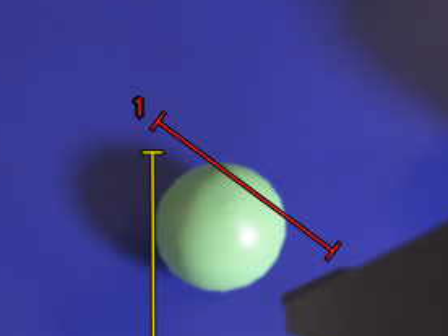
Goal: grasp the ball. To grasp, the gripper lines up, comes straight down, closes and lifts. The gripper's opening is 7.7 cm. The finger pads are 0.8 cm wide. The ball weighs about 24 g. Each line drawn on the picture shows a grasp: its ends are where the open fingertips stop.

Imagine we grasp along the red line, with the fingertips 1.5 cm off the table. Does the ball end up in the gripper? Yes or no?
No
